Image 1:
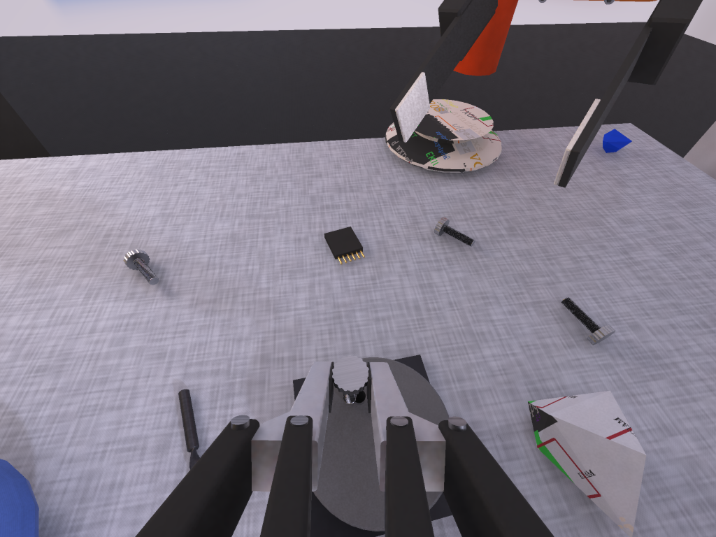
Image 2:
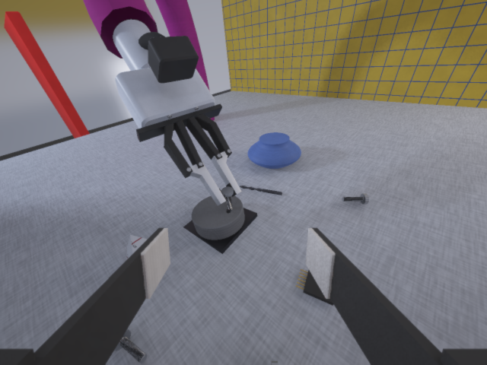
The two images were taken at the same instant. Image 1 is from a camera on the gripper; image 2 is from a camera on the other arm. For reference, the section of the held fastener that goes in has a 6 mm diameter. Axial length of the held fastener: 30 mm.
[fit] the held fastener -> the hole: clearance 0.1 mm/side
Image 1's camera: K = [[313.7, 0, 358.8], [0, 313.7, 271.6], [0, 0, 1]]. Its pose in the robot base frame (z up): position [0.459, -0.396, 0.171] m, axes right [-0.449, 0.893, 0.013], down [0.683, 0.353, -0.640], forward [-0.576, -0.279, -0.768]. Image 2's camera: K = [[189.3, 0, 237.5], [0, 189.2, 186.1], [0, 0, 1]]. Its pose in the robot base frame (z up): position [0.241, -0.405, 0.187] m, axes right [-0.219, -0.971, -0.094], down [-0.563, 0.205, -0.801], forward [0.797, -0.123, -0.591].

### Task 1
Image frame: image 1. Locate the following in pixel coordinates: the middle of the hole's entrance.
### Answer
(358, 395)
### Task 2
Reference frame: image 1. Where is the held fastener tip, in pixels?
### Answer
(349, 397)
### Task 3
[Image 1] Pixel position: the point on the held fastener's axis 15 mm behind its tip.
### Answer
(350, 386)
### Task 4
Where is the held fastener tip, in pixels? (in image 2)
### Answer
(230, 208)
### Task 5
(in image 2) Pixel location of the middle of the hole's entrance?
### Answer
(228, 210)
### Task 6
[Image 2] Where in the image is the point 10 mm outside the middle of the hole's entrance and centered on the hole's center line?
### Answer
(227, 204)
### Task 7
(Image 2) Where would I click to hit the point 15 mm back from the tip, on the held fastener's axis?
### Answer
(228, 199)
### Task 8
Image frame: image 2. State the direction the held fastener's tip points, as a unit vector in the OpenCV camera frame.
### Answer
[0.12, 0.79, 0.60]
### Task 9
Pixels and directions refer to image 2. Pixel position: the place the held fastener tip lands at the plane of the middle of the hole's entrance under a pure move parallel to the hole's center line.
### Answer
(230, 208)
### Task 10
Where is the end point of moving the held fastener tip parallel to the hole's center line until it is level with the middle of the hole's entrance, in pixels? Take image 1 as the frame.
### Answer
(349, 397)
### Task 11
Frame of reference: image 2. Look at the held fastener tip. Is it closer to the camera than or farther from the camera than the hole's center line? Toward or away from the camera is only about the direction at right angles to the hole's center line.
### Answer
Farther
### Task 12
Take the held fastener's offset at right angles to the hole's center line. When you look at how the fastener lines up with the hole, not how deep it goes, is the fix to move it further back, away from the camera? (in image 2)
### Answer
No
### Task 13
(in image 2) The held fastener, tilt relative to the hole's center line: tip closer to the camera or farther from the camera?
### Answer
Farther
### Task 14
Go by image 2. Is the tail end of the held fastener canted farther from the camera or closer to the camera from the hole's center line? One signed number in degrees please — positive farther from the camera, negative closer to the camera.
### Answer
-4
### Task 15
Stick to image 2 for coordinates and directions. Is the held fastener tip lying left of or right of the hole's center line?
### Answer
Right
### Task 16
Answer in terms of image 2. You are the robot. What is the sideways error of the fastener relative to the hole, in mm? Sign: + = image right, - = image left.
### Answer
+3.2 mm
